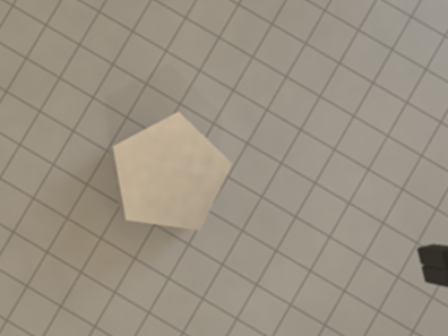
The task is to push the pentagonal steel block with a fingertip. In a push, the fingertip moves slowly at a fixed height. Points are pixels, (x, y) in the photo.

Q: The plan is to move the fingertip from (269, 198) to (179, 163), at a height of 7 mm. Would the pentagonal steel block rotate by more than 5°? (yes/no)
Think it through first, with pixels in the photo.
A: In the photo, it goes mostly left.
The center of mass is at (165, 175).
The push's line passes above the center of mass.
Pushing left, above the center of mass, turns it counterclockwise.
Answer: yes
